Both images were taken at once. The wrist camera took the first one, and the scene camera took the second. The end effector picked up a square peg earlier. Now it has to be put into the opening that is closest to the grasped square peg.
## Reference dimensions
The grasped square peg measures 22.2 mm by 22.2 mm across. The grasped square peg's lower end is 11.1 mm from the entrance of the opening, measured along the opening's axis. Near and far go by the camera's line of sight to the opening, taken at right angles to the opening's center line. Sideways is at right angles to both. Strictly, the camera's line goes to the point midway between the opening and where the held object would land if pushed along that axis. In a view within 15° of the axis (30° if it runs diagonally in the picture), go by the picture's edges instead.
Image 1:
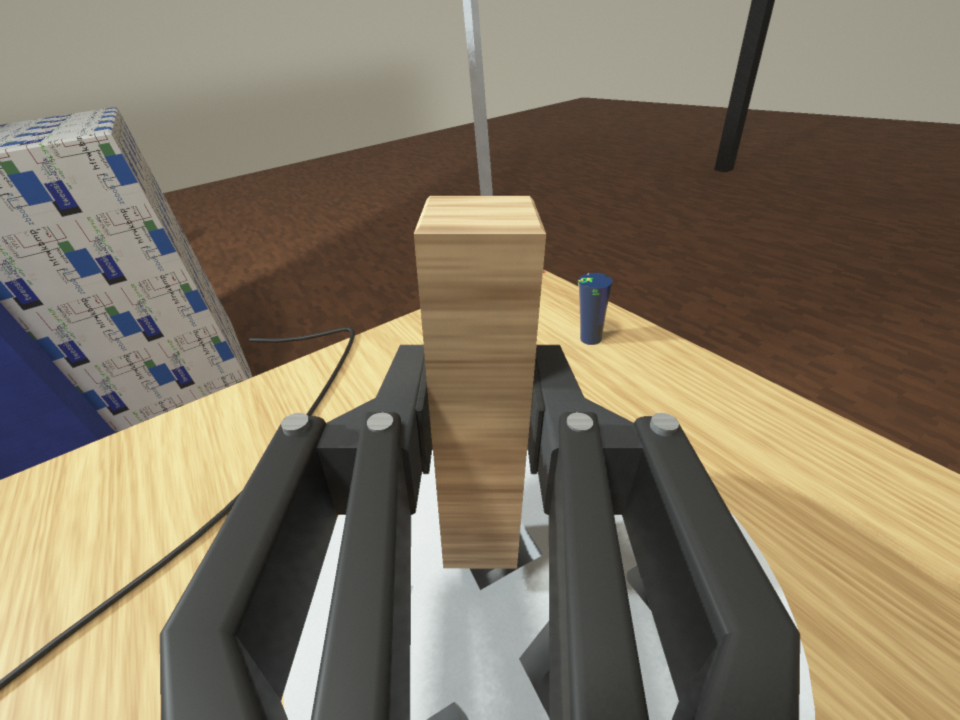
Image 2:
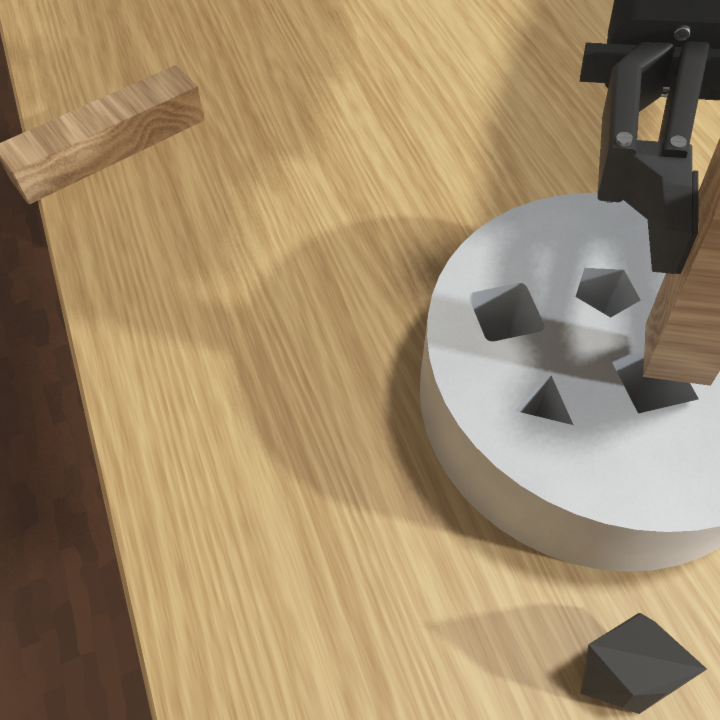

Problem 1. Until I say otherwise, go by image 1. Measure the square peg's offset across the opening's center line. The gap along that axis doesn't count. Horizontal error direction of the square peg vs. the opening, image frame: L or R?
L

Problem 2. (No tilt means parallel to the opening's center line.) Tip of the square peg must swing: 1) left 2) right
2

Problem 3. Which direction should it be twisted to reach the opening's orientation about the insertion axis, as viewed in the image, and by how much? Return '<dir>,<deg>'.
counterclockwise,27

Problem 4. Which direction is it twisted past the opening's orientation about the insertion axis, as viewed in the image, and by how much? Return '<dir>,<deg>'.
clockwise,27

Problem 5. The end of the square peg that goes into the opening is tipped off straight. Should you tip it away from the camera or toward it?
away

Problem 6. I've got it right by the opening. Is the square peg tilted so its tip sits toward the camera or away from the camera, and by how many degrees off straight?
Tip toward the camera, 2°

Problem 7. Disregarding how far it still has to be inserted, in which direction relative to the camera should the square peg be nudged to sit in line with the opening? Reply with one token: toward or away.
away
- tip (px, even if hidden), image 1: (479, 536)
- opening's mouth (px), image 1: (495, 542)
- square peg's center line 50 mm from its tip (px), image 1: (479, 421)
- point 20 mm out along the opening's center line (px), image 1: (490, 508)
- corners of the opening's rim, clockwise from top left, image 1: (450, 530), (507, 501), (543, 554), (480, 590)
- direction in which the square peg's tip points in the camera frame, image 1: [0.00, 0.82, 0.57]
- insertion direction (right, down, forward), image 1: [0.10, 0.79, 0.61]
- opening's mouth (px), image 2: (654, 378)
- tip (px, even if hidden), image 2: (676, 355)
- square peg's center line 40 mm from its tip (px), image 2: (709, 289)
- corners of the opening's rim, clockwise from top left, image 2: (610, 358), (669, 345), (699, 399), (638, 413)
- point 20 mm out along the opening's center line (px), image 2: (673, 348)
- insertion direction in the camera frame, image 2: [0.00, 0.53, 0.85]
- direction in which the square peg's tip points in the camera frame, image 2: [0.11, 0.50, 0.86]
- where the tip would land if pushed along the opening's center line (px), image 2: (666, 371)
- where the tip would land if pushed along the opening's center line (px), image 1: (483, 554)
